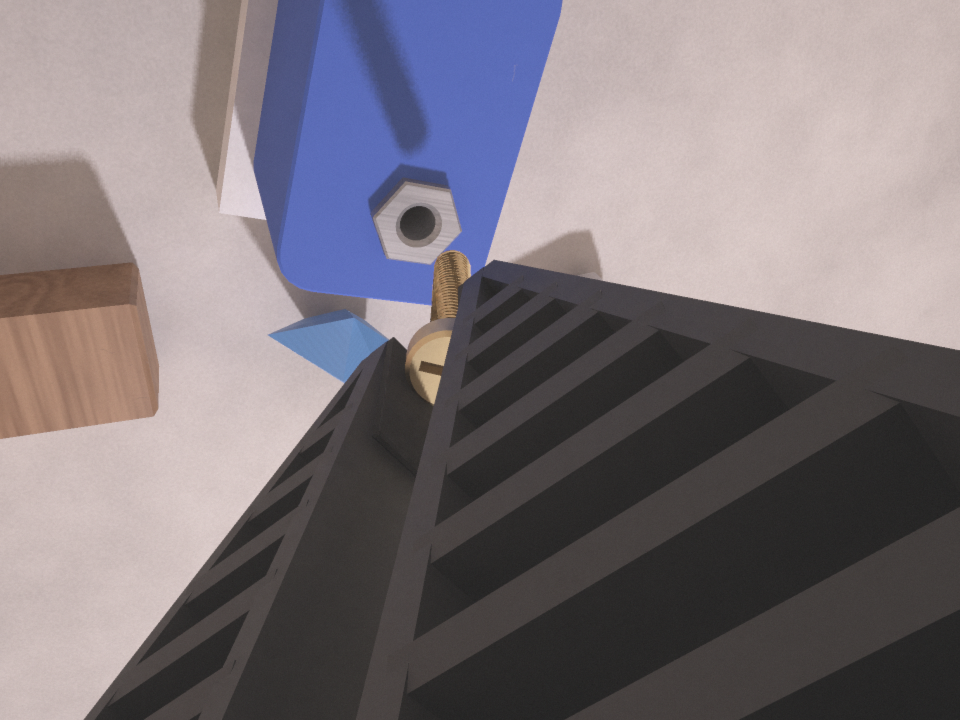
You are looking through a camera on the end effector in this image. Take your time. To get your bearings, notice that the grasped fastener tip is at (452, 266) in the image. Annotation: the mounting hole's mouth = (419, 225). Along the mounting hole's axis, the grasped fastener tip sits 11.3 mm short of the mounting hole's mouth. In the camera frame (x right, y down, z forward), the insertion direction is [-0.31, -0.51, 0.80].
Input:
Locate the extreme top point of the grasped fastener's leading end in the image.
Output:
(452, 249)
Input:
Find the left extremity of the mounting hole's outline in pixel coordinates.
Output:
(401, 227)
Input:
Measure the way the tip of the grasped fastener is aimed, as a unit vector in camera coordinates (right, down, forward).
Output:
[-0.02, -0.48, 0.87]
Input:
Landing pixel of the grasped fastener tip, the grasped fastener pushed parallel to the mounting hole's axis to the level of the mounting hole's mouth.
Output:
(434, 239)
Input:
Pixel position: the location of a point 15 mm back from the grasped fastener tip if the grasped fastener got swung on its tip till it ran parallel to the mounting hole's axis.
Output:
(480, 308)
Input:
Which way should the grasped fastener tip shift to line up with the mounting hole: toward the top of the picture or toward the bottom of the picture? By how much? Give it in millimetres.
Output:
3 mm up
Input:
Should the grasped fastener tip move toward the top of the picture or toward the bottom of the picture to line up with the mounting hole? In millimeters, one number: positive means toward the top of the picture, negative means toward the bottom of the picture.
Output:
+3
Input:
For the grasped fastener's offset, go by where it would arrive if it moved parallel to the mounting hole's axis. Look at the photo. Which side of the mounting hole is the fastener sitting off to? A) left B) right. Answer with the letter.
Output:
B
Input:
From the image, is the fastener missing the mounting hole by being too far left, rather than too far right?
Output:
No
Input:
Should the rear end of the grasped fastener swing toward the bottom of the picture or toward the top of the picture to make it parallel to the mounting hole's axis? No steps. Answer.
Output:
down
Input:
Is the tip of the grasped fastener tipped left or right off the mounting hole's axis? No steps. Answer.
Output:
right
